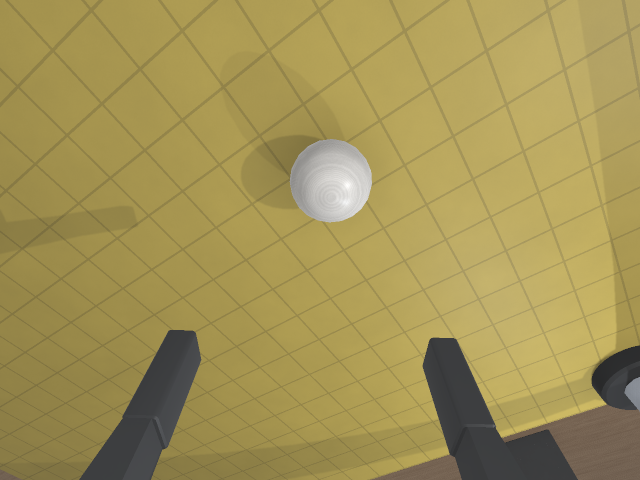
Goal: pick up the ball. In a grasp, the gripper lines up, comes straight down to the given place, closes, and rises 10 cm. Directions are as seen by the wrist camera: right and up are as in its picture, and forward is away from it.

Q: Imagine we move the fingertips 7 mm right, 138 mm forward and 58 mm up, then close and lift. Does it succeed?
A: No.

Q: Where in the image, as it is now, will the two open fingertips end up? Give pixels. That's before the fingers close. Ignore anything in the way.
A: [273, 212] and [378, 215]

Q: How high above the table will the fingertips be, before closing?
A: 33 mm

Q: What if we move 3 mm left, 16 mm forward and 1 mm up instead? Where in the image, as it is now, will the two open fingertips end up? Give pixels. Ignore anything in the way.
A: [207, 331] and [406, 336]

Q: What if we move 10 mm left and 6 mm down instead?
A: [170, 361] and [397, 368]
